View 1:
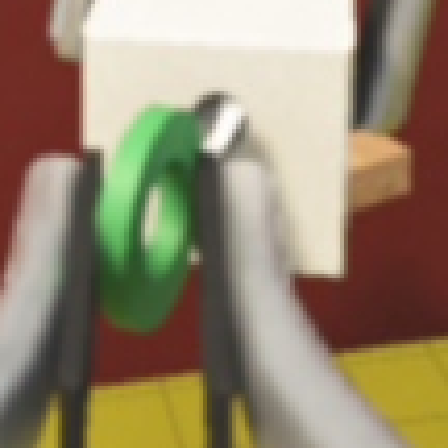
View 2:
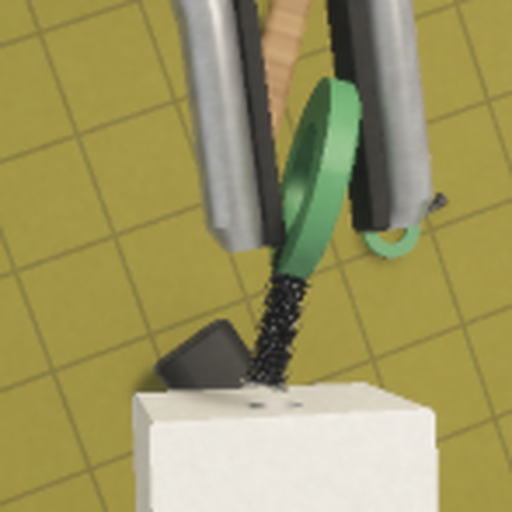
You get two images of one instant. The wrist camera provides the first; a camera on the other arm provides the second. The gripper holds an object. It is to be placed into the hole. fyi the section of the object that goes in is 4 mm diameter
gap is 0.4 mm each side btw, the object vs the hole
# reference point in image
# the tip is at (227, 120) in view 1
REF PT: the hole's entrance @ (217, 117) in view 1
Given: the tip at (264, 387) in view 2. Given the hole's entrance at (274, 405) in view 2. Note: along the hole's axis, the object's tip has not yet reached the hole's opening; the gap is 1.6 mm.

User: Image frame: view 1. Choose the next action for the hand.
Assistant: Swing the object's back end 15° right and 3° closer to the camera, pivoting on its tip. Move the object 0.1 cm left and 0.1 cm farther from the camera. Then slide it straight in.
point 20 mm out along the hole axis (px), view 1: (198, 234)
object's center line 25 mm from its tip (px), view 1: (108, 267)
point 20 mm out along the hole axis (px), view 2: (267, 157)
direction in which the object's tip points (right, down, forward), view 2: [-0.23, 0.97, 0.07]
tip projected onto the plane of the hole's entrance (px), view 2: (264, 406)
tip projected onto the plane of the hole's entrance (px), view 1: (228, 112)
